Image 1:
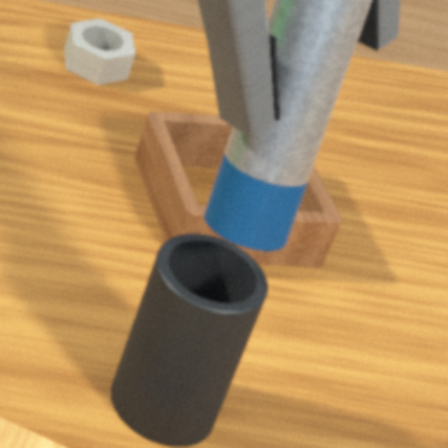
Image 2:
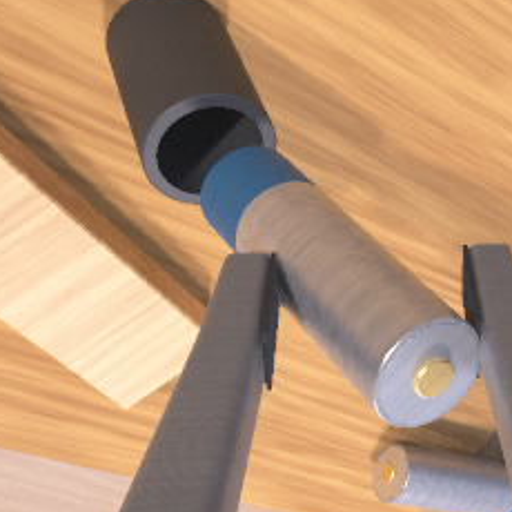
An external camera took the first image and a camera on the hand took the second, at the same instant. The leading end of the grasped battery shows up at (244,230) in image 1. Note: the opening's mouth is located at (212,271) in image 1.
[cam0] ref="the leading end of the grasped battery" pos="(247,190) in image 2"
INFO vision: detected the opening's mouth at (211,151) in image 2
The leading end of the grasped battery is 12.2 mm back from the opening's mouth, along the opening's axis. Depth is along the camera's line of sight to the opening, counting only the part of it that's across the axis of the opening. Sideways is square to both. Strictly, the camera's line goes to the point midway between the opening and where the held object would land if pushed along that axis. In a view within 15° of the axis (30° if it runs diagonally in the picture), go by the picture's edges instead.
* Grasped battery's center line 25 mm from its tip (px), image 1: (278,130)
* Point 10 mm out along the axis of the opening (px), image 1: (224,238)
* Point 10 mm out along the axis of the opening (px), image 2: (222,181)
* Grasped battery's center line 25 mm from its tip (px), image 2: (307,251)
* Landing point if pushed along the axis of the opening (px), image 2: (232,154)
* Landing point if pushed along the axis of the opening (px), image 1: (229,269)

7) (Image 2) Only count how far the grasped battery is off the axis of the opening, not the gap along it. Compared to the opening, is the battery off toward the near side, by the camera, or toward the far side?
Toward the far side, 2.3 mm.

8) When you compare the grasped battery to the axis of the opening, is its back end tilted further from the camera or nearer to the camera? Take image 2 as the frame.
Nearer

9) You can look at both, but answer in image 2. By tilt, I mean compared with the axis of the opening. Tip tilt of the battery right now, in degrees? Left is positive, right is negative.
+12°
